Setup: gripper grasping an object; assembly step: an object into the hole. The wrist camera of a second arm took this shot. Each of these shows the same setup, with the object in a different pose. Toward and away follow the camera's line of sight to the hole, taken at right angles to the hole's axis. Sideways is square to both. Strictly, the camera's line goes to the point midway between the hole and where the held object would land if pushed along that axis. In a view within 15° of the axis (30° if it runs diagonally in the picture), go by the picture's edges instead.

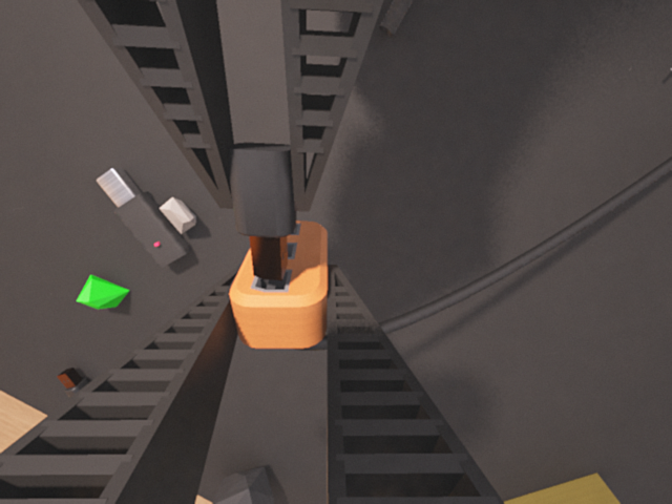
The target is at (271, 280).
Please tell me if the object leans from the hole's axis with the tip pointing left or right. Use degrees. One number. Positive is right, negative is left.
-2
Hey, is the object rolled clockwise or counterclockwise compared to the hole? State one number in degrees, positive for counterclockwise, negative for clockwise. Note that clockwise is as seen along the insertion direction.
-3
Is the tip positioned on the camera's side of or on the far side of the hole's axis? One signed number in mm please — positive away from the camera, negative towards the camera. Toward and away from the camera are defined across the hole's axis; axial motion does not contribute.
0.0
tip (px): (270, 271)
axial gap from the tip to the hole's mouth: 2.6 mm

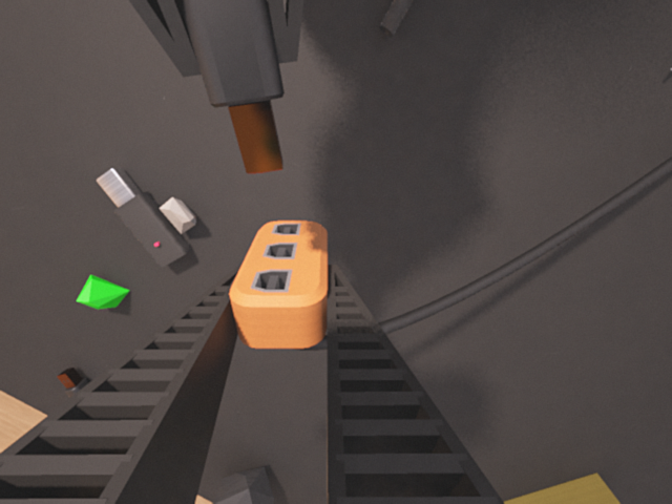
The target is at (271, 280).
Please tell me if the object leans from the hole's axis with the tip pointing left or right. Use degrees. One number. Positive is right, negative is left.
8
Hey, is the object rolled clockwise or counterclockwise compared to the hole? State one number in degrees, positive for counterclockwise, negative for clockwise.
8
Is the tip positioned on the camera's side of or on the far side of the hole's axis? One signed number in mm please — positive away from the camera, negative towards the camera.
-0.4
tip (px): (265, 167)
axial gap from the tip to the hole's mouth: 28.3 mm

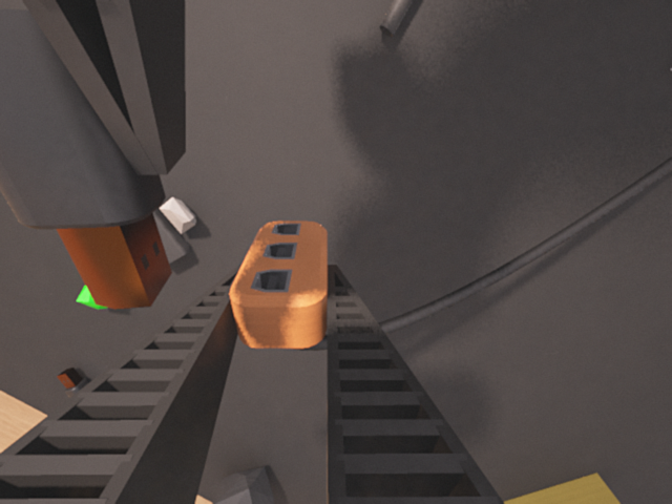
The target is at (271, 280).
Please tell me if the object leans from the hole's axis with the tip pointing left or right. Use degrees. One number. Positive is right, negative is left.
-1
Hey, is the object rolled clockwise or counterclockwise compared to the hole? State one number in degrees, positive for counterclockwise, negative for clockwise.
7
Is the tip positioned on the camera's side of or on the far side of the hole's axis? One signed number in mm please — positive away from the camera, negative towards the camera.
-19.6
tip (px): (135, 291)
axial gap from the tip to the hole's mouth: 17.5 mm

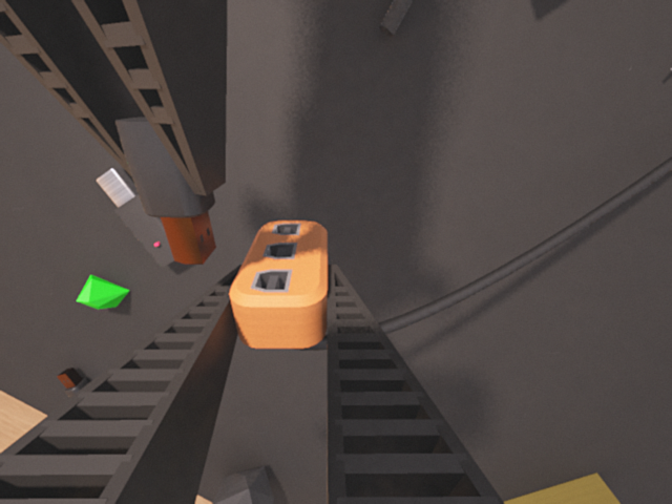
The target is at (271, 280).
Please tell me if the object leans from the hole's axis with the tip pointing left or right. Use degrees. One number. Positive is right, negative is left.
0
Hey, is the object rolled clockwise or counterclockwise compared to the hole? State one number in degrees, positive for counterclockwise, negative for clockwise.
-2
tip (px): (195, 256)
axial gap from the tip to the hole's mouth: 7.5 mm

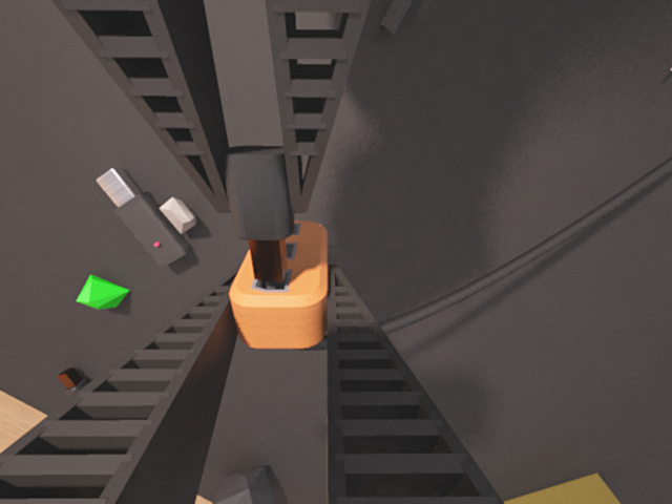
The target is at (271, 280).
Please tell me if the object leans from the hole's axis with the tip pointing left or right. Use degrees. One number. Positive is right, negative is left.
0
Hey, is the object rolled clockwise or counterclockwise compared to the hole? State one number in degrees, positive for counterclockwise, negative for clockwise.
0
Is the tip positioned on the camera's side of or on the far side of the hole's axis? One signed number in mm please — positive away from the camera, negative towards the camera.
0.0
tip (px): (271, 273)
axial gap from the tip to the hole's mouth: 2.0 mm

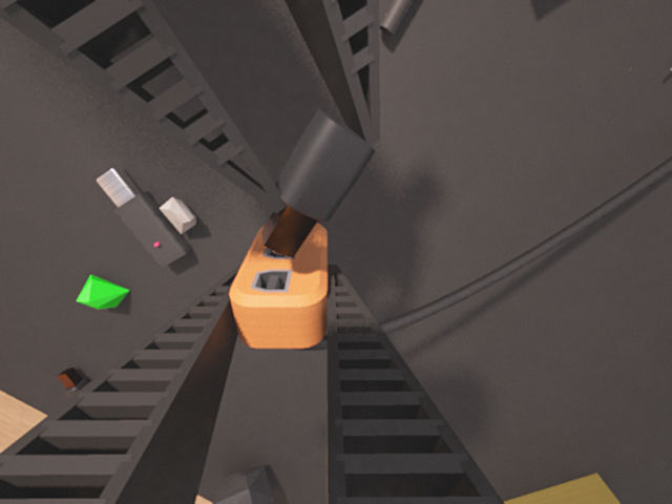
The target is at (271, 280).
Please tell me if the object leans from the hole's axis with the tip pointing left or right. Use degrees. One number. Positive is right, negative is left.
-32
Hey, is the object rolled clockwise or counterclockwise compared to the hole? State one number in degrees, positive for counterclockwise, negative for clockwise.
17
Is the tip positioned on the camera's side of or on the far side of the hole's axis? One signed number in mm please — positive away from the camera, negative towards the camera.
-0.6
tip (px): (276, 244)
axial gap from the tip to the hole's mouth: 10.6 mm
